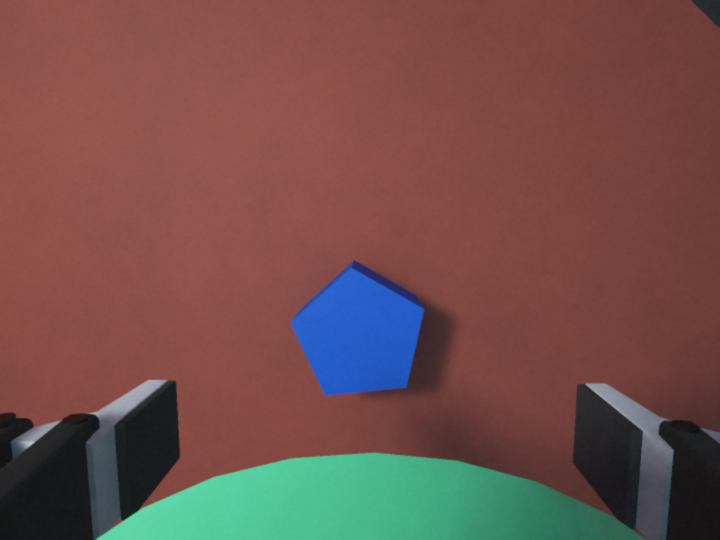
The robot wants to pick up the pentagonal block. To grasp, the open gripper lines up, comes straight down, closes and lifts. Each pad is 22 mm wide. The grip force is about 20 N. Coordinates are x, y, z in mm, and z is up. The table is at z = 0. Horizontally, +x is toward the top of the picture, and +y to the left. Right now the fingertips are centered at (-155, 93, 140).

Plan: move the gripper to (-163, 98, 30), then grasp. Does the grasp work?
Yes.

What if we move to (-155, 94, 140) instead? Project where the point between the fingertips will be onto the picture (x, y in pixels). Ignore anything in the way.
(368, 421)

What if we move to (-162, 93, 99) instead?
(373, 386)
